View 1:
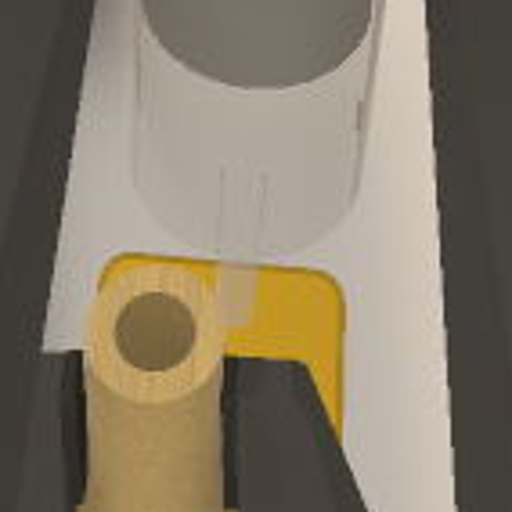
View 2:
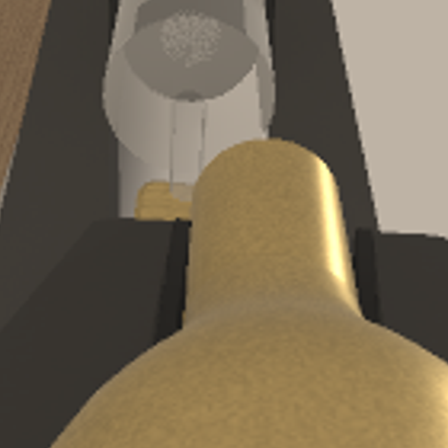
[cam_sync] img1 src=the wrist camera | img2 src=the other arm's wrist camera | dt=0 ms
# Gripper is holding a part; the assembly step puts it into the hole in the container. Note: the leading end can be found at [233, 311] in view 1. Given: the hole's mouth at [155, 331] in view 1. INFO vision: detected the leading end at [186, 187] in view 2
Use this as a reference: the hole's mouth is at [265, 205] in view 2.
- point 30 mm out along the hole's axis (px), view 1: [156, 119]
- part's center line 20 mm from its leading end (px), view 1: [244, 165]
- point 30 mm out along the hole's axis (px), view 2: [257, 78]
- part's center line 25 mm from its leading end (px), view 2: [189, 84]
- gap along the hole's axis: 8 mm
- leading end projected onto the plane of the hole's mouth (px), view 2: [183, 227]
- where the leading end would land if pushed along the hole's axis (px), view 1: [231, 362]

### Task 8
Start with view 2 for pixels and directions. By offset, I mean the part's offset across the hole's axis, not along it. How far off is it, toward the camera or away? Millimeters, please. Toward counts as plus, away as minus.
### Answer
-2 mm

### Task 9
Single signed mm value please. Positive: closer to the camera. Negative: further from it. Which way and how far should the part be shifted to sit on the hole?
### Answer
2

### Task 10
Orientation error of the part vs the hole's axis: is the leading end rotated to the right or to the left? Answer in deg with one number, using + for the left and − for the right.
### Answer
-1

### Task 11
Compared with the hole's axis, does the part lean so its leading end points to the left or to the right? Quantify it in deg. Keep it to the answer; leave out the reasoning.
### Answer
1° right

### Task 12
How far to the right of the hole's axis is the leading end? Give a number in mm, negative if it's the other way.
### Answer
-7

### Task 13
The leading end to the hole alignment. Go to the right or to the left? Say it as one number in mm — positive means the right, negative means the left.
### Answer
7

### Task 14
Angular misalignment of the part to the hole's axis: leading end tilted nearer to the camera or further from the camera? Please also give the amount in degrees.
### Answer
1° further

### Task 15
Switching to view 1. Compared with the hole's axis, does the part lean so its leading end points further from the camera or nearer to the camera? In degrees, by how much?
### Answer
0°

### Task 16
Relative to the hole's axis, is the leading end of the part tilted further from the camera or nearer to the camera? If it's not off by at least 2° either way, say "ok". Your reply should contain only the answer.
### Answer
ok

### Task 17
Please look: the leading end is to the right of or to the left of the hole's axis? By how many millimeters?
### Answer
7 mm right

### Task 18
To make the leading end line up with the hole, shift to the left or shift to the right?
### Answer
left
